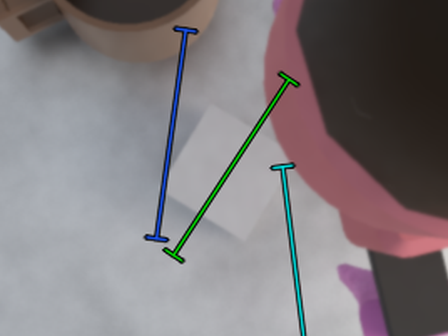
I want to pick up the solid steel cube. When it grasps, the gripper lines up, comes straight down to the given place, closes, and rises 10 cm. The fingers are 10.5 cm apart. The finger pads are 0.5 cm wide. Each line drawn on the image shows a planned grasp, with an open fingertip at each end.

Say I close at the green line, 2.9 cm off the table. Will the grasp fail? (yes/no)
no
